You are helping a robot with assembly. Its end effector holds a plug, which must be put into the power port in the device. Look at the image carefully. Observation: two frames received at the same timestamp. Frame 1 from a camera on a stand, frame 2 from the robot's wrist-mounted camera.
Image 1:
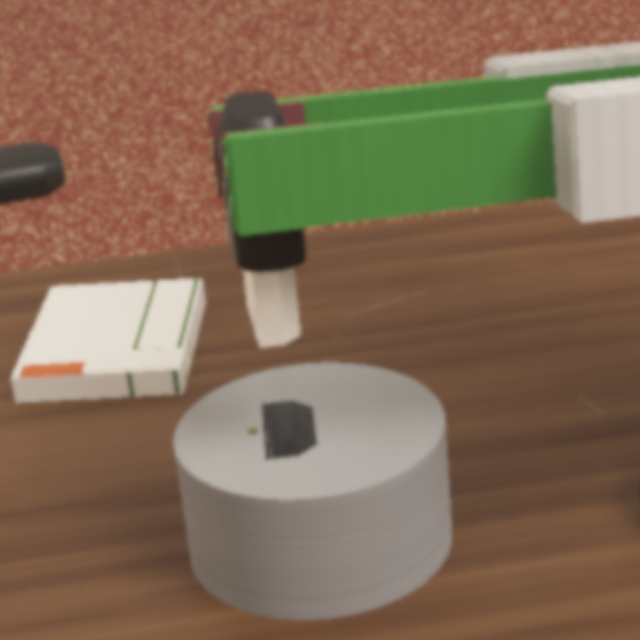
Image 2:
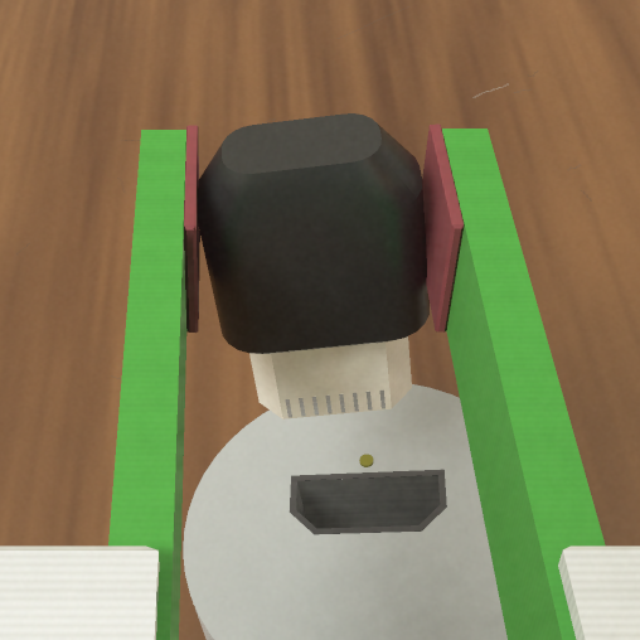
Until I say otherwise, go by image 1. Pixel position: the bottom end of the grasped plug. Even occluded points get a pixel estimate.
[274, 324]

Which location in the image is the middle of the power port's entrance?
[289, 428]

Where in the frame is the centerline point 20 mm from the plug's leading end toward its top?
[264, 219]

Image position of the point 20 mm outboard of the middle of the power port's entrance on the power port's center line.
[278, 332]

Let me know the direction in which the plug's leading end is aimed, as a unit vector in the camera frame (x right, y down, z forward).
[0.05, 0.90, 0.43]

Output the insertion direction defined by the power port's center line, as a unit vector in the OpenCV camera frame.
[0.06, 0.88, 0.47]

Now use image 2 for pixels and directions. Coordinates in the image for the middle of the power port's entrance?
[367, 502]

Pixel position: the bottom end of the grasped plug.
[334, 391]

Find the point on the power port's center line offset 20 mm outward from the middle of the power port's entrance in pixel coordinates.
[349, 408]

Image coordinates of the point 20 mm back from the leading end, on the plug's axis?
[319, 280]

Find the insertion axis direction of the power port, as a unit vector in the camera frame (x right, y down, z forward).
[0.19, 0.77, 0.61]

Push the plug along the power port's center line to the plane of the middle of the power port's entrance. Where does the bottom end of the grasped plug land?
[355, 498]

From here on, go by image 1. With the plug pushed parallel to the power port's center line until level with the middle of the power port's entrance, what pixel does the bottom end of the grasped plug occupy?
[286, 432]

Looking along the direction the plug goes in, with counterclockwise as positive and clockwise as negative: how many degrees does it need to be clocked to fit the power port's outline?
-5°

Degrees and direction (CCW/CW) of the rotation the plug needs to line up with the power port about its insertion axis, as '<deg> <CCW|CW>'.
5 CW

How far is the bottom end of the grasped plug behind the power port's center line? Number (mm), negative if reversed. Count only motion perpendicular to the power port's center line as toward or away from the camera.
-1.6

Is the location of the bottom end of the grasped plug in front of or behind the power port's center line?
in front

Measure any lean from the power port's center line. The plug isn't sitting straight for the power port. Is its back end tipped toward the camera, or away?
Away

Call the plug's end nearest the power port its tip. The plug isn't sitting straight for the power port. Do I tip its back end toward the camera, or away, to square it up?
Toward

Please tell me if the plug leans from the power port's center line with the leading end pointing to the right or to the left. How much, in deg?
1 degree left

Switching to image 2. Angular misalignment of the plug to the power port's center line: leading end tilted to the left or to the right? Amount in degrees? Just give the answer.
2 degrees left

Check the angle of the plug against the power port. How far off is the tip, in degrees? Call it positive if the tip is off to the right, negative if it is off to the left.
-2°
